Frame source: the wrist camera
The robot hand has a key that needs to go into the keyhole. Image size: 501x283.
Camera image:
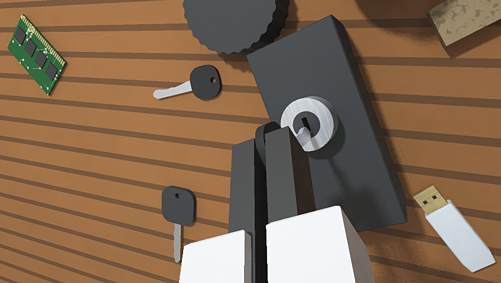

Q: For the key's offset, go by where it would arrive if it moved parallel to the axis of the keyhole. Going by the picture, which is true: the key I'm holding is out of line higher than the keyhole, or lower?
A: lower
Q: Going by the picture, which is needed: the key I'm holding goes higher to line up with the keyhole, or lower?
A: higher
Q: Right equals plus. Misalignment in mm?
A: 1.4 mm
